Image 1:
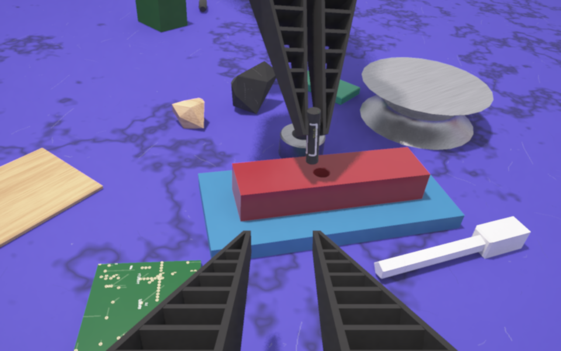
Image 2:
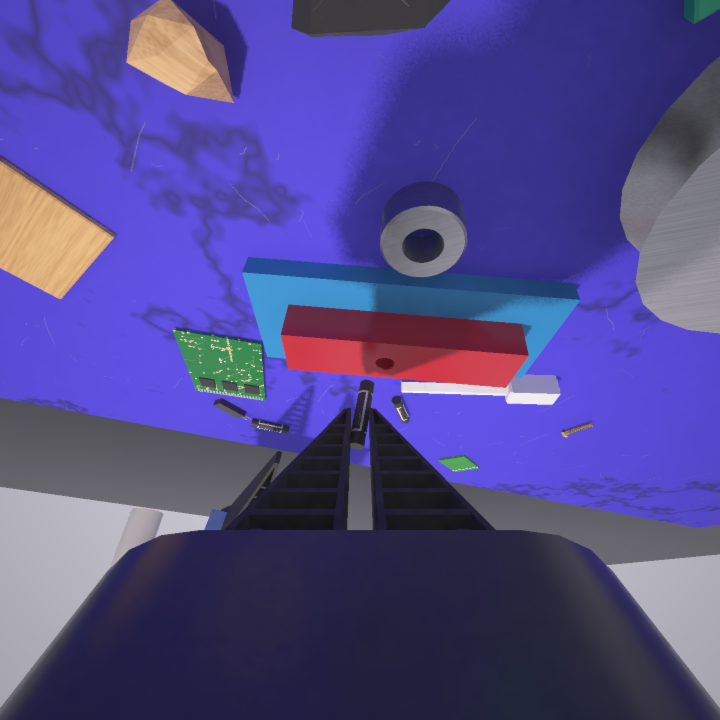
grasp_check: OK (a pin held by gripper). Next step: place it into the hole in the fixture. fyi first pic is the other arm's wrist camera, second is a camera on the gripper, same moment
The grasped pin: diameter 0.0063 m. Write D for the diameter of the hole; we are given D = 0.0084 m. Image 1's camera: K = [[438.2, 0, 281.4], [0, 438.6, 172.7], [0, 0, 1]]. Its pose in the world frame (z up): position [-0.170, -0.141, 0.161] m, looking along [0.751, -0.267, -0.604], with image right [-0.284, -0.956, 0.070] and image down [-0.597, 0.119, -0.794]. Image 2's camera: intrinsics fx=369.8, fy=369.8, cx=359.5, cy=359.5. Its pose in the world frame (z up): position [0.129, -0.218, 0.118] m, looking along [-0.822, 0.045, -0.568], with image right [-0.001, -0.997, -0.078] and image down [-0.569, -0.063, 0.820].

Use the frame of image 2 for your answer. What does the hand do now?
Swing the pin's back end 5.1° to the right, pivoting on its tip. Move the pin 7.0 mm to the right and 1.8 mm nearer to the camera. Then guide it straight in.
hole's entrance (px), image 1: [321, 172]
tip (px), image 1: [312, 160]
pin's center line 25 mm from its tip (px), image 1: [313, 117]
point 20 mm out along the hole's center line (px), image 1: [326, 139]
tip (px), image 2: [367, 383]
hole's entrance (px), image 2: [384, 364]
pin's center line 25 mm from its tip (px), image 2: [357, 437]
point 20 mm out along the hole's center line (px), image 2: [382, 404]
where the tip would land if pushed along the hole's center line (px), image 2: [368, 365]
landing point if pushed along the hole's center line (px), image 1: [309, 175]
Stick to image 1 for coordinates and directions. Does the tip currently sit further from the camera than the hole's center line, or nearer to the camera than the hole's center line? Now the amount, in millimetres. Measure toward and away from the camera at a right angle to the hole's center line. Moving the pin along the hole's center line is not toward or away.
nearer, 4.6 mm
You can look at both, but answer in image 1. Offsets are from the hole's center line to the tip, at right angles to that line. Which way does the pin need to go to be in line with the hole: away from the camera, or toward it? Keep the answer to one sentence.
It needs to go away from the camera.
